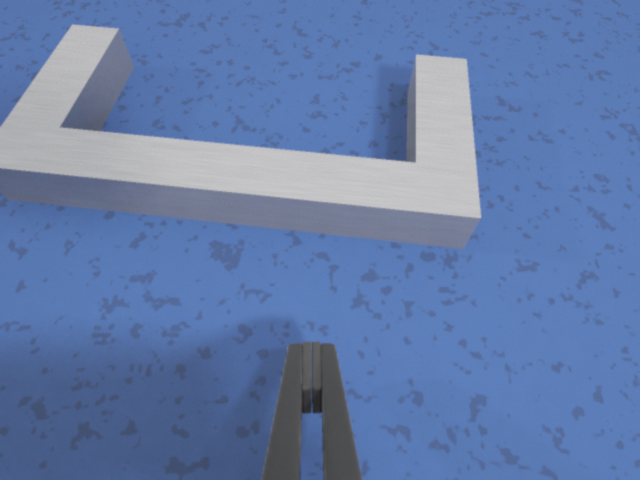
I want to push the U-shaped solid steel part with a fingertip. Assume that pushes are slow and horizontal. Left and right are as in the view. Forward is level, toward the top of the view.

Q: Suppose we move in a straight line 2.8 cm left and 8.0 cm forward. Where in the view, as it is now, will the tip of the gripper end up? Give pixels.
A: (237, 140)

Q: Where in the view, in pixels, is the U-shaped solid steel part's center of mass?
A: (241, 150)

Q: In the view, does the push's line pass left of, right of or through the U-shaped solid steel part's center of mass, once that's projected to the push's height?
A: Through it

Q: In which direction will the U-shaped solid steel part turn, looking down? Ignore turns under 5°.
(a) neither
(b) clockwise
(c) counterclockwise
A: a
